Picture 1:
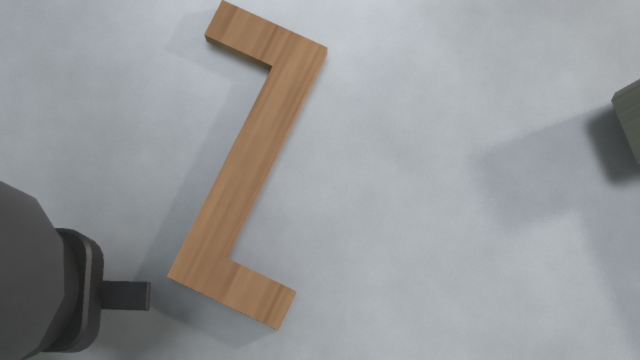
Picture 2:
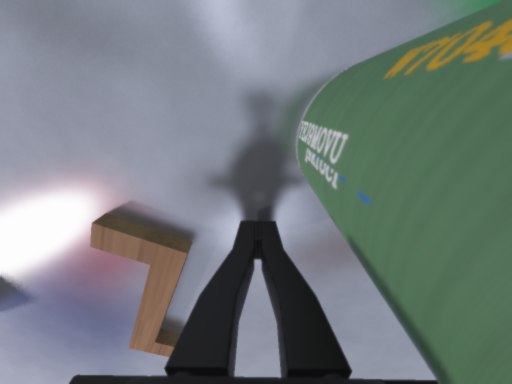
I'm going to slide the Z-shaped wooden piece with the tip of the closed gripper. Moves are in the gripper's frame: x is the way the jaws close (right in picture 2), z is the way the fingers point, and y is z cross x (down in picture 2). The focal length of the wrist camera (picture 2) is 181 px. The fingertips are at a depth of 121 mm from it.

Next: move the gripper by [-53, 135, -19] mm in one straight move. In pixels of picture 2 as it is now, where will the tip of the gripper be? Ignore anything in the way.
[198, 366]

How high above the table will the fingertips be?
25 mm

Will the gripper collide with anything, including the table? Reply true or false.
false

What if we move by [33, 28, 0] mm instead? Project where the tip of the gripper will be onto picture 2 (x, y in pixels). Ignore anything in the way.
[303, 262]

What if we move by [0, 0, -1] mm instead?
[258, 232]

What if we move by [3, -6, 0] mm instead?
[262, 223]
